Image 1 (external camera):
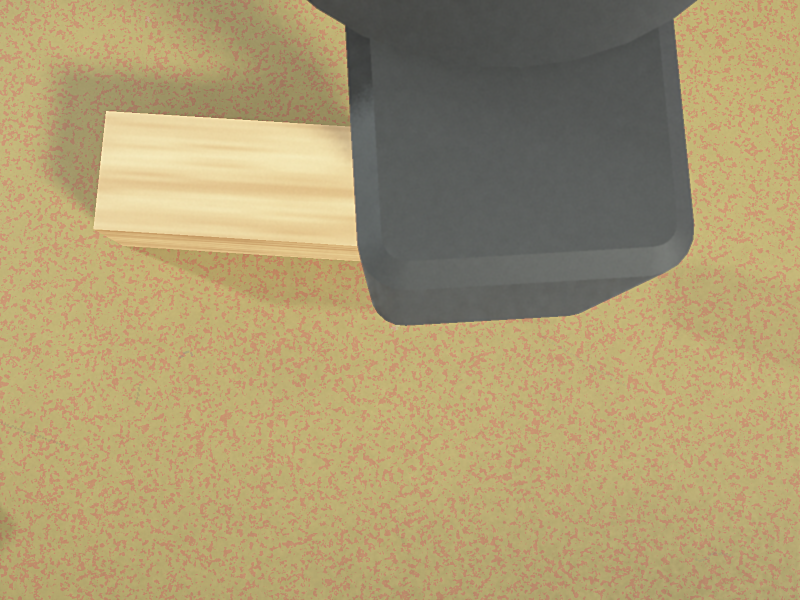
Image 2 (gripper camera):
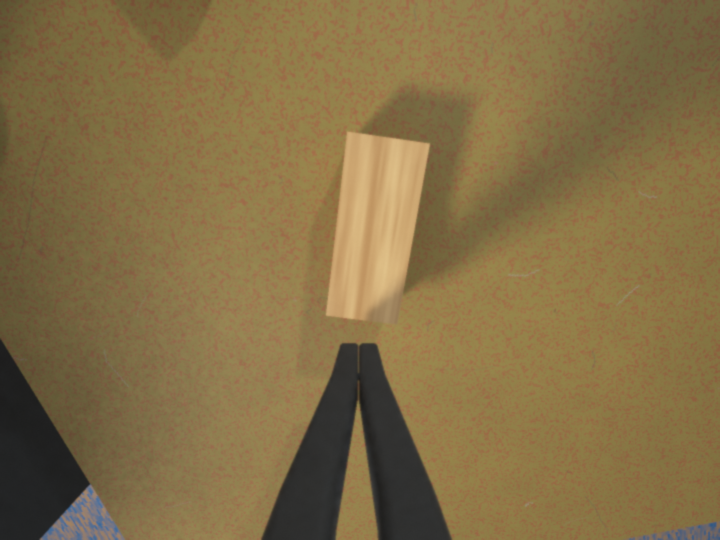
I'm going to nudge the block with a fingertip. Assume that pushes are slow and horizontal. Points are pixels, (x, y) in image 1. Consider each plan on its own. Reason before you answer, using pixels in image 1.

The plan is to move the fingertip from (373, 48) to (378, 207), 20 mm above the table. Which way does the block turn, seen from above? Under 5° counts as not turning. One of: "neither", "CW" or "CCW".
Center of mass: (251, 190)
Looking along the push, its line passes 41 mm left of the center of mass.
Pushing on the left turns it clockwise.
Answer: CW

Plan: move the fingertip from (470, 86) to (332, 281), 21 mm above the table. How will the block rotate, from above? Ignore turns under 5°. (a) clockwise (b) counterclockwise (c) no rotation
Center of mass: (251, 190)
Looking along the push, its line passes 39 mm left of the center of mass.
Pushing on the left turns it clockwise.
Answer: a

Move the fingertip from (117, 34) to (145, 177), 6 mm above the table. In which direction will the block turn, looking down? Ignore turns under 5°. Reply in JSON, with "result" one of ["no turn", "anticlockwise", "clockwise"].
Center of mass: (251, 190)
Looking along the push, its line passes 34 mm right of the center of mass.
Pushing on the right turns it counterclockwise.
Answer: {"result": "anticlockwise"}

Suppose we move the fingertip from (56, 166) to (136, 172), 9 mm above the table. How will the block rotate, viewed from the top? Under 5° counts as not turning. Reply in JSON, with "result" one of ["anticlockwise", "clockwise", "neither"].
Center of mass: (251, 190)
Looking along the push, its line passes 4 mm left of the center of mass.
That leaves almost no lever to turn it.
Answer: {"result": "neither"}

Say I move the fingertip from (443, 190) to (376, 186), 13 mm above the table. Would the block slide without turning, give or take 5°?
Center of mass: (251, 190)
Looking along the push, its line passes 4 mm right of the center of mass.
That leaves almost no lever to turn it.
Answer: Yes.

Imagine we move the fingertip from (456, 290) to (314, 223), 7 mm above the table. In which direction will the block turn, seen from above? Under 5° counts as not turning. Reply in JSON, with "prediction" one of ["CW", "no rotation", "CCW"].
Center of mass: (251, 190)
The line of the push goes through the center of mass.
That leaves almost no lever to turn it.
Answer: {"prediction": "no rotation"}
